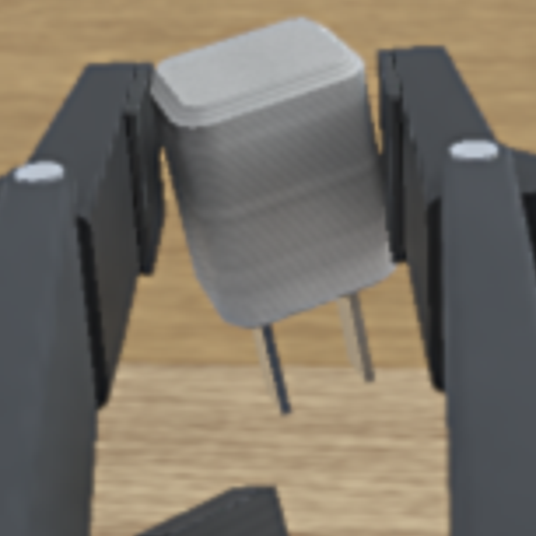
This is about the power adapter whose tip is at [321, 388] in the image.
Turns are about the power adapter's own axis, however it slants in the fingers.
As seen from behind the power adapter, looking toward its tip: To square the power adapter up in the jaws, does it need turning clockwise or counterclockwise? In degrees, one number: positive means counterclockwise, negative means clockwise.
-20
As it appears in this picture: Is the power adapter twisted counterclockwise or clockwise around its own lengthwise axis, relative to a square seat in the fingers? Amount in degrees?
Counterclockwise, 20°
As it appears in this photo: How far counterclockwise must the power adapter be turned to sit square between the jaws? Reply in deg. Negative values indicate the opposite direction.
-20
